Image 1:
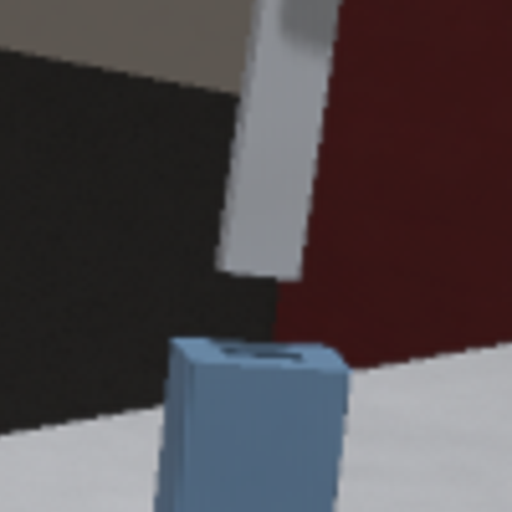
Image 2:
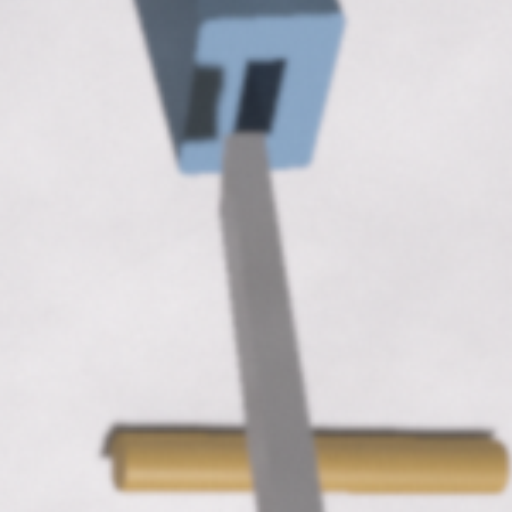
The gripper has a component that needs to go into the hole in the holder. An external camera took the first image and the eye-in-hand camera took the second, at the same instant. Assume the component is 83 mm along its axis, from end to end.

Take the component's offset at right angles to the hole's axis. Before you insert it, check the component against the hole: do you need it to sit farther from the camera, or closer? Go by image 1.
Closer
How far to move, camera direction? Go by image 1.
3.1 mm toward the camera.
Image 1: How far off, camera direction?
3.1 mm too far from the camera.
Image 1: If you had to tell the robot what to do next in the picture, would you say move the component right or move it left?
I'd say move it right.
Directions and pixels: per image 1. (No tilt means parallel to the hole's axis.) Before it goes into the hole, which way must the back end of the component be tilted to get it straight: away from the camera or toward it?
The back end must be tilted 8° toward the camera.
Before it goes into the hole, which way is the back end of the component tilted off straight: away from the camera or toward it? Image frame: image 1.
The back end is tilted 8° away from the camera.
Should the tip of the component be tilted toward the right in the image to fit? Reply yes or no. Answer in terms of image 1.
yes
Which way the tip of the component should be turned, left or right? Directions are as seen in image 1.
It should be turned to the right.
